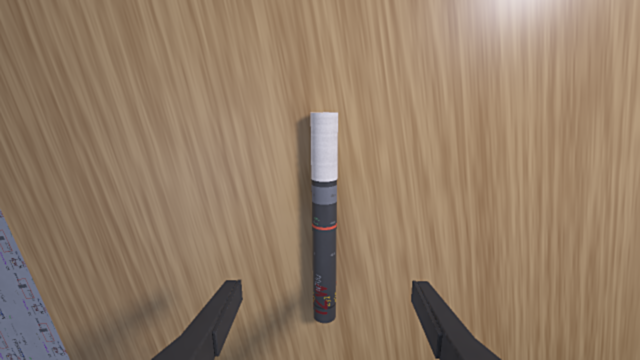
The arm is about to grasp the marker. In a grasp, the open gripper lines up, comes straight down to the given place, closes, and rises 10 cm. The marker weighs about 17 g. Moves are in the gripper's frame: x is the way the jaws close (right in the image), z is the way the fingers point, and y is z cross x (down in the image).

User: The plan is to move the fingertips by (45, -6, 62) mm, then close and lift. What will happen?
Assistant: A finger hits the marker on the way in.

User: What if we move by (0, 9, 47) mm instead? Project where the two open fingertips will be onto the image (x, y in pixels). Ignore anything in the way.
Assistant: (263, 256) and (389, 256)

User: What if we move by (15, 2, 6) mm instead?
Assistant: (276, 285) and (439, 286)

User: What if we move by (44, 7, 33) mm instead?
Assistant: (336, 265) and (473, 266)

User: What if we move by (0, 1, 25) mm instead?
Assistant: (254, 262) and (398, 262)

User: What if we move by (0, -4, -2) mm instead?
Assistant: (240, 284) and (413, 285)

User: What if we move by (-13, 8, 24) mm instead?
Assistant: (230, 276) and (372, 276)

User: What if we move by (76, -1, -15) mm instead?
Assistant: (417, 309) and (611, 310)
